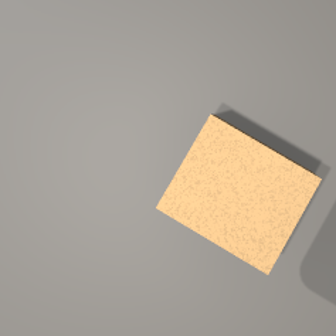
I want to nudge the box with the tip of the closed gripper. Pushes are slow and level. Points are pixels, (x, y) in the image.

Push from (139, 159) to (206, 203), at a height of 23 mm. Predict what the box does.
It slides, and turns counterclockwise by about 15° (seen from above).
